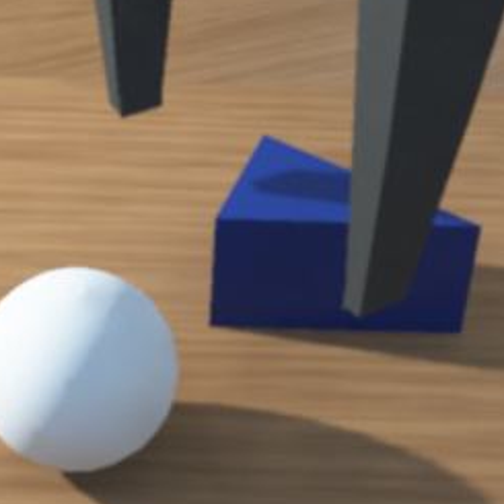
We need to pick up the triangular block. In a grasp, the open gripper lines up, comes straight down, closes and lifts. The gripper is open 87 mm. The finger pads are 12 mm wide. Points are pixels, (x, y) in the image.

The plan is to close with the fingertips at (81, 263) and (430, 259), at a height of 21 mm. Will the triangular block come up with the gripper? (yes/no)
no
